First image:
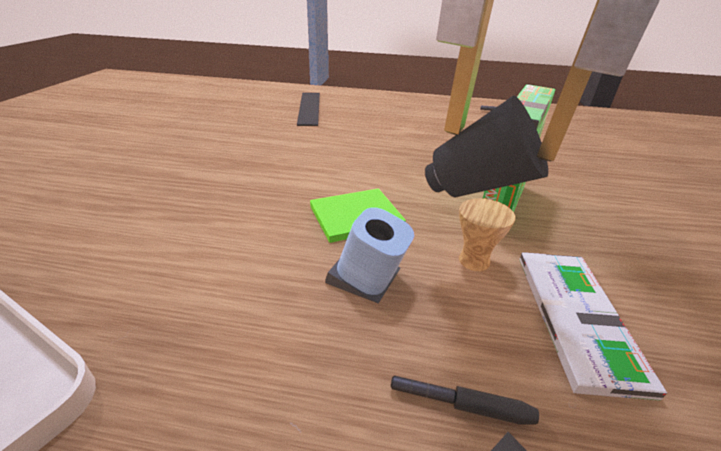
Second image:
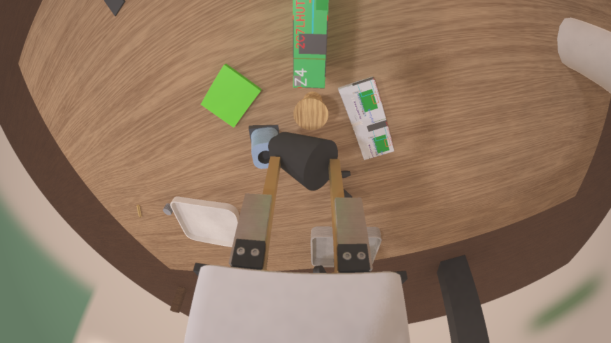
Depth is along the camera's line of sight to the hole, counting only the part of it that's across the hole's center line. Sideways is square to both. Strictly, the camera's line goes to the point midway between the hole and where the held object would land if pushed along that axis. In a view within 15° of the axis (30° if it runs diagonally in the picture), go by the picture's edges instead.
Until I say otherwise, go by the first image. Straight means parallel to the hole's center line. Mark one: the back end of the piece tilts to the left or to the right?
right
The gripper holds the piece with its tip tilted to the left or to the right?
The tip is tilted to the left.
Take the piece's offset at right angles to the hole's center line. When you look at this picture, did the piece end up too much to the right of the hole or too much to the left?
right
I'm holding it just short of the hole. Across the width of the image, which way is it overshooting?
To the right.
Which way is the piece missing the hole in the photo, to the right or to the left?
It's missing it to the right.
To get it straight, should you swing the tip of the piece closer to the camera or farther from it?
closer
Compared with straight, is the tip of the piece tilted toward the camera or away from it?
The tip is tilted 3° away from the camera.
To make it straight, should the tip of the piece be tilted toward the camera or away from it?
The tip should be tilted 3° toward the camera.
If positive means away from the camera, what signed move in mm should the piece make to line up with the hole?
-29.7 mm
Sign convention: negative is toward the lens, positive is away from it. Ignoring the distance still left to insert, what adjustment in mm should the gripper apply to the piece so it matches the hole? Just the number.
-29.7
